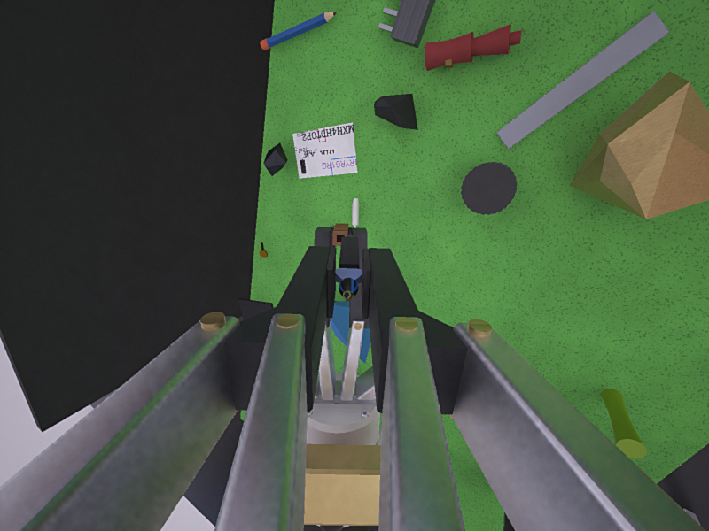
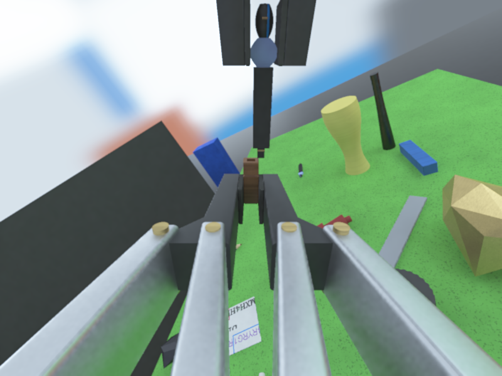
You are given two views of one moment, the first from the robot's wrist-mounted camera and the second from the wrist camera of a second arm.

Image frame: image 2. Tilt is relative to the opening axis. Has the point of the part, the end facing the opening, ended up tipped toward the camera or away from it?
Away from it
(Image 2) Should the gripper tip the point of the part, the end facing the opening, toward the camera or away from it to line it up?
Toward the camera
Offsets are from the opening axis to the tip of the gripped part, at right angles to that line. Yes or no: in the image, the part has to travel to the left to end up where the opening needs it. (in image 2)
Yes
